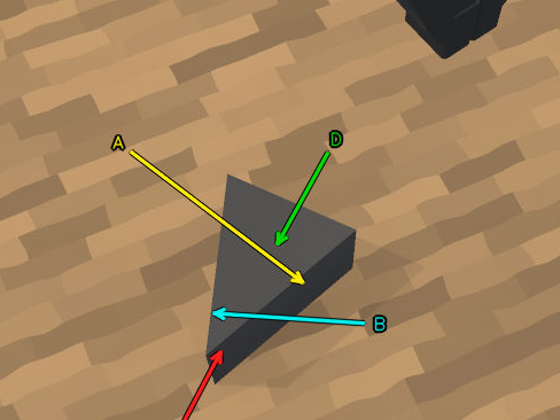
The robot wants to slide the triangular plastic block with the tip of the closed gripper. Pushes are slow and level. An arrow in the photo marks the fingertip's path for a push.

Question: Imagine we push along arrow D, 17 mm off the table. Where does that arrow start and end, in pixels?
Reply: From (327, 153) to (277, 243)

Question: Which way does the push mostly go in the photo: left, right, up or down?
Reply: down

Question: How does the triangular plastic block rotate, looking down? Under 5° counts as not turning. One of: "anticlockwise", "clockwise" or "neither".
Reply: neither
